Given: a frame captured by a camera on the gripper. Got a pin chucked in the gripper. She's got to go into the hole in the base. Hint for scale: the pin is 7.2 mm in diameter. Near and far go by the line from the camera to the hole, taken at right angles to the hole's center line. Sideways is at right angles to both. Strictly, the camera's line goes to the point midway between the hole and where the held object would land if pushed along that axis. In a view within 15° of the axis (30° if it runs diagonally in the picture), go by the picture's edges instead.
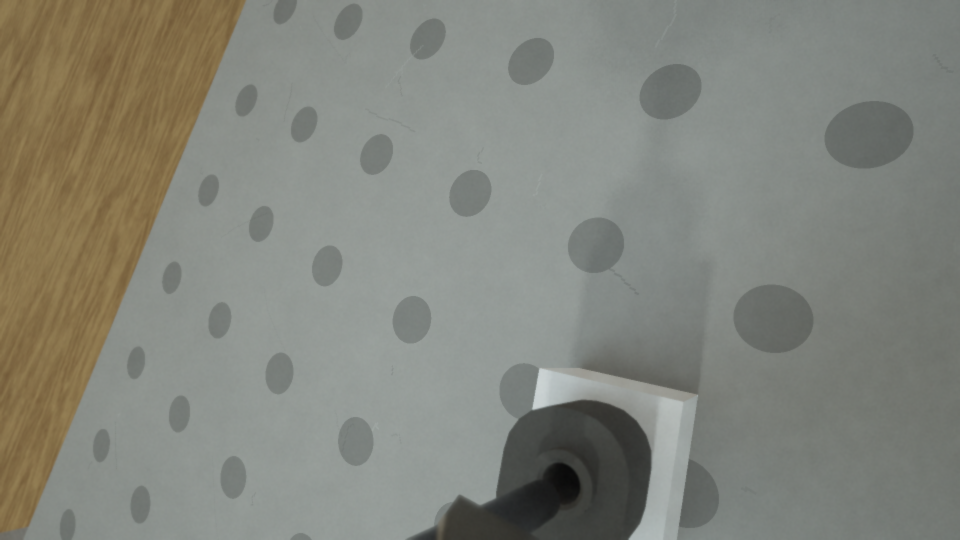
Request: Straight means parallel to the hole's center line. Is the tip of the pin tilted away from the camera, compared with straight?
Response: Yes

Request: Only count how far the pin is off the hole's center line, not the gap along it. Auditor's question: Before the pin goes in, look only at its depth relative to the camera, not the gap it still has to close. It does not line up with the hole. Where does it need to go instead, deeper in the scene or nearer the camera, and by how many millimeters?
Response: Nearer the camera, 1.9 mm

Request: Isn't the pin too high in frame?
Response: No

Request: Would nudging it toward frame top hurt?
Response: No
